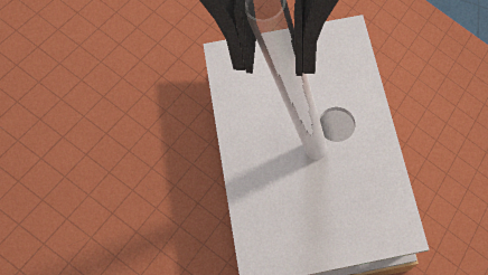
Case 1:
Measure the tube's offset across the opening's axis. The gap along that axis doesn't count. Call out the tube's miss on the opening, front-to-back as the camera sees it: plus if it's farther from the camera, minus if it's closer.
-12.9 mm
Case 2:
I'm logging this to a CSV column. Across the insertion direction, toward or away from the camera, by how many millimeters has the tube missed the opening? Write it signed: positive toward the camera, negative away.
12.9
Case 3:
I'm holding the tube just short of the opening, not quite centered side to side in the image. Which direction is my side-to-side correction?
Rightward.
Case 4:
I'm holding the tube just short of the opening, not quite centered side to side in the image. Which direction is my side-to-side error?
Leftward.
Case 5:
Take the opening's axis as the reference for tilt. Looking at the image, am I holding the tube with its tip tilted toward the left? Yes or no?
No
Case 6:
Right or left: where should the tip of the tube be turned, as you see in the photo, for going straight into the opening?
left
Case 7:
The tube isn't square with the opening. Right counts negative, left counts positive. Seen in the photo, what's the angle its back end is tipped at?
5°
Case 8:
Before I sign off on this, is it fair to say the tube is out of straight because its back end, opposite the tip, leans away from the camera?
No
